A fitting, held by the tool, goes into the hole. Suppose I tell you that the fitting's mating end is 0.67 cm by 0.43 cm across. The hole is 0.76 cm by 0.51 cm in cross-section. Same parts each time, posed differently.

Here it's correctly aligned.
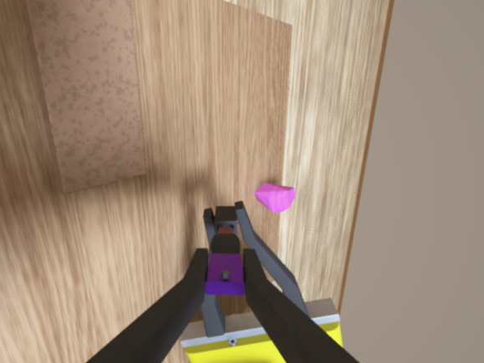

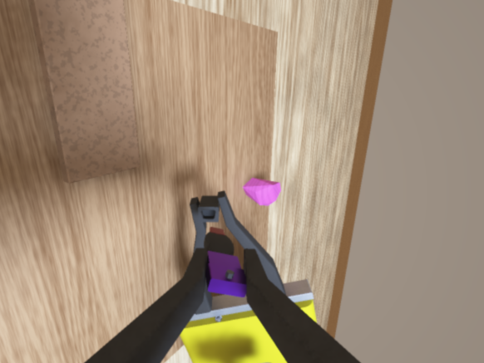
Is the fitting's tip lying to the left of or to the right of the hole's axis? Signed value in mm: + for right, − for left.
+4.9

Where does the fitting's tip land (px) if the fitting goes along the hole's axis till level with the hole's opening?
(217, 214)

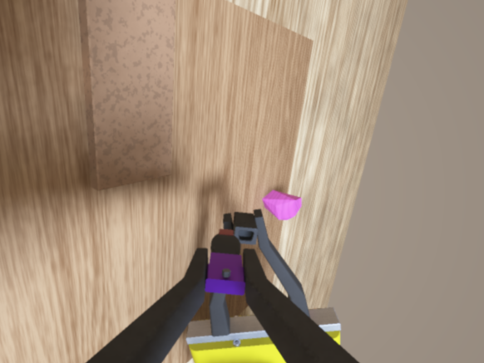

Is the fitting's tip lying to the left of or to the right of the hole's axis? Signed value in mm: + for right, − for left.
-9.8

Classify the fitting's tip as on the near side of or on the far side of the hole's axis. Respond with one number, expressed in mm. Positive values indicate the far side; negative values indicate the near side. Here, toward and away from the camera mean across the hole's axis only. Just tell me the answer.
-5.8

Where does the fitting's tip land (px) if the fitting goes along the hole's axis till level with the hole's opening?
(225, 226)

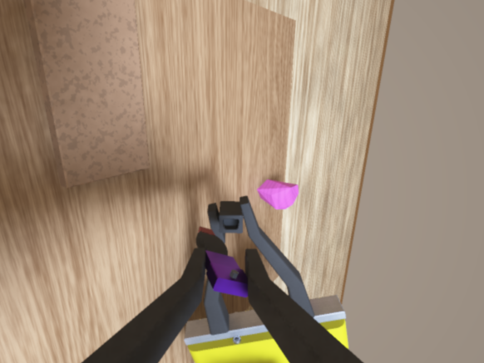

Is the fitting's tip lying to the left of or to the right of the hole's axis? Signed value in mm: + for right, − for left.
-12.6

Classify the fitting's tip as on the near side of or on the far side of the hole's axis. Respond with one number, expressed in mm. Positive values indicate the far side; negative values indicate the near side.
+4.1

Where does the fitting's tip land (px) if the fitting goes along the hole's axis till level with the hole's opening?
(204, 230)

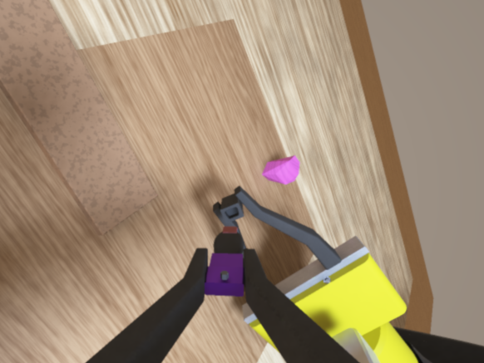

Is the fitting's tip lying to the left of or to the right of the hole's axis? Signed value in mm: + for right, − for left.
-1.0

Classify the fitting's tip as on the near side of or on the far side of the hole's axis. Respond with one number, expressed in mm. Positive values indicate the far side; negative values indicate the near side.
-1.7

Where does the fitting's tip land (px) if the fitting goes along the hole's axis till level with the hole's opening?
(230, 210)

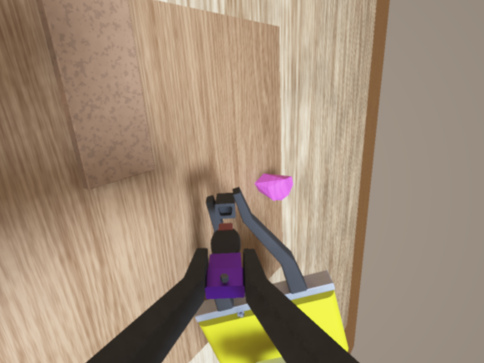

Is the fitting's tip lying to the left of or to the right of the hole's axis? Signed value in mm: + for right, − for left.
+0.7

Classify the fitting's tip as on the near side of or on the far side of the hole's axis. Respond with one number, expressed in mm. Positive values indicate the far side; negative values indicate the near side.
-1.4

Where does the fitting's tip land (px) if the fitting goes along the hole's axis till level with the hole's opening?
(226, 209)

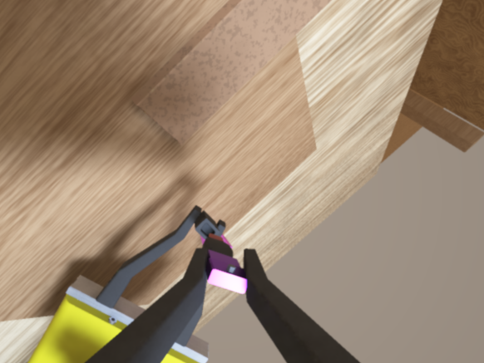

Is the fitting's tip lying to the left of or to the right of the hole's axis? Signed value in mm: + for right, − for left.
+2.2

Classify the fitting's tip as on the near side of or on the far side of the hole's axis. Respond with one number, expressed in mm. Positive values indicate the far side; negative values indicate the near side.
-1.2

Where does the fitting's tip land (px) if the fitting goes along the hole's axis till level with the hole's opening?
(210, 227)

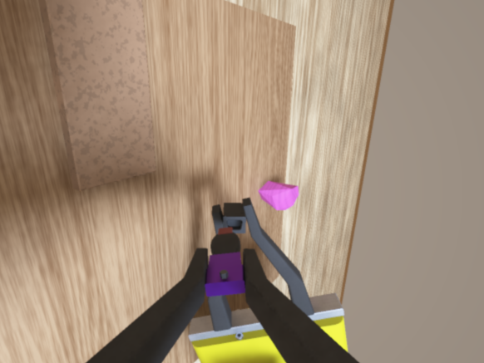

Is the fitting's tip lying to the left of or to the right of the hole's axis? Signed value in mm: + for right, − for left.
-4.4

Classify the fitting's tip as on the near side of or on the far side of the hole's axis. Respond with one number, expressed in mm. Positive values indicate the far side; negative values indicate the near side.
+0.3

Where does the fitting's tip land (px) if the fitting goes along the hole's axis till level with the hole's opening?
(225, 225)
